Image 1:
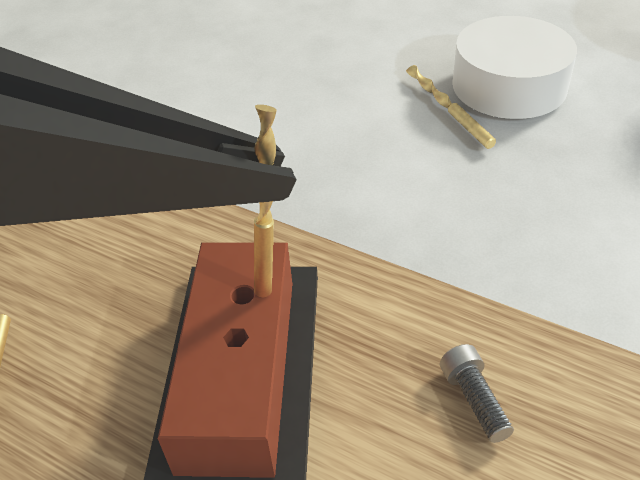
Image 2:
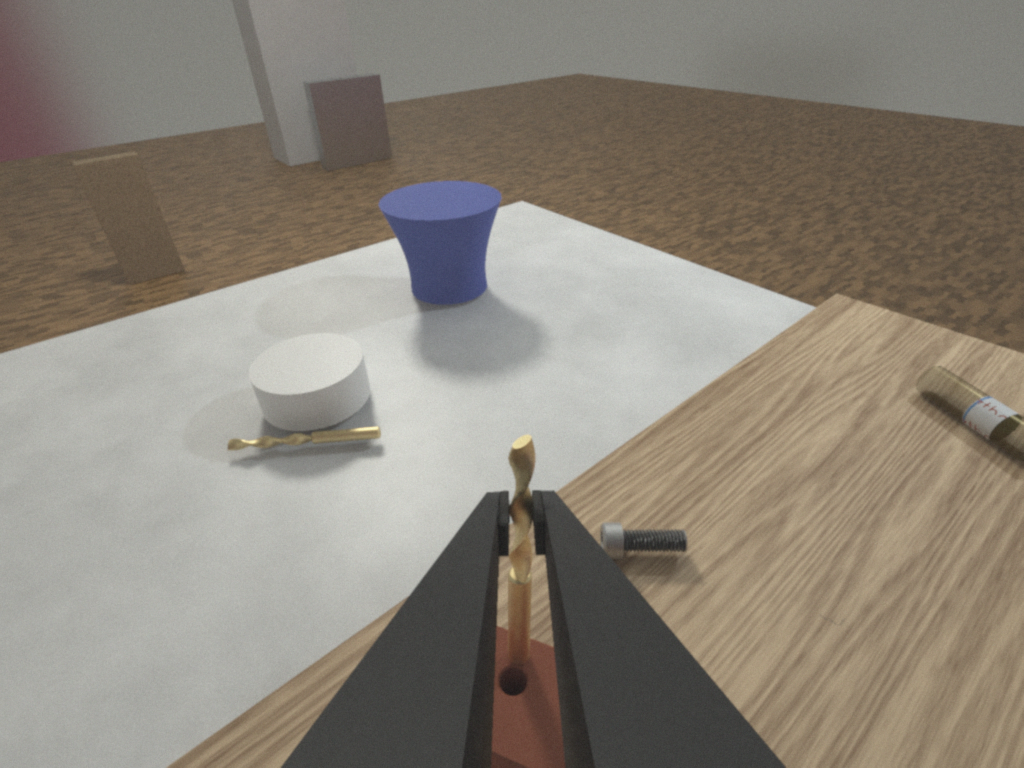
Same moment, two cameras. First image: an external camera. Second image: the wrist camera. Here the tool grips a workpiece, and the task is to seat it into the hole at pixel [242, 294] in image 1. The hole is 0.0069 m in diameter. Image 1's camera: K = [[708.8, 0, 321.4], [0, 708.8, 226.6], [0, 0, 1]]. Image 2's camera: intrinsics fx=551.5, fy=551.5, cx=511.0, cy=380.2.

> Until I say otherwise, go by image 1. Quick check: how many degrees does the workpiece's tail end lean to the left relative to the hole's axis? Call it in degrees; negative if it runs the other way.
-6
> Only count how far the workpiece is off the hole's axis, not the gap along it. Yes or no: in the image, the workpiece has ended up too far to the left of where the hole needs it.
No
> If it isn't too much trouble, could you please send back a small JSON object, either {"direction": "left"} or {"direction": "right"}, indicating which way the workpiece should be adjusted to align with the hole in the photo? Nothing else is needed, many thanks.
{"direction": "left"}
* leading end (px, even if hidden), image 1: (262,291)
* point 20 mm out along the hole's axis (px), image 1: (233,249)
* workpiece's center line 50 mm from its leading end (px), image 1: (264,164)
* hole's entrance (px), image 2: (513,680)
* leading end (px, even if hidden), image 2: (518,655)
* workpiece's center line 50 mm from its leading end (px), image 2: (521,508)
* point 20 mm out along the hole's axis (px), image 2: (510,637)
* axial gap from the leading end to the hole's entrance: 0.4 mm
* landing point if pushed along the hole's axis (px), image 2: (518,656)
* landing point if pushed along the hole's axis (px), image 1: (262,292)
